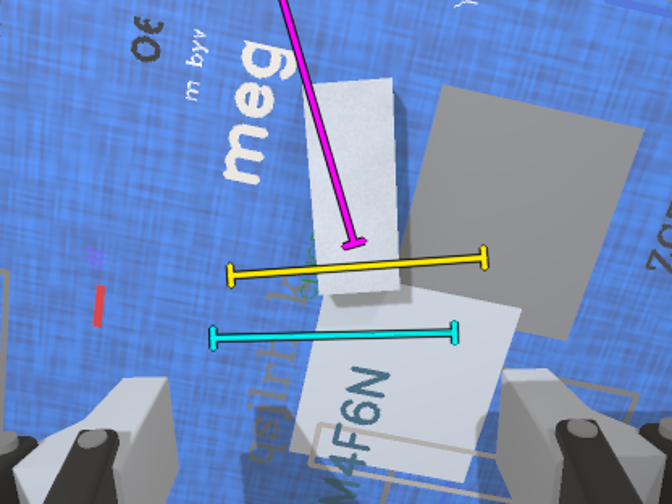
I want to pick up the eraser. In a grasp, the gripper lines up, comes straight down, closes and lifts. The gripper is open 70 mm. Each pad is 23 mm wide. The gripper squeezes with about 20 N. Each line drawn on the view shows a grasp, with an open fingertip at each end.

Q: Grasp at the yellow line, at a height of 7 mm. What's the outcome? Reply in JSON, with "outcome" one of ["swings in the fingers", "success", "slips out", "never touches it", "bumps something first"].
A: {"outcome": "success"}
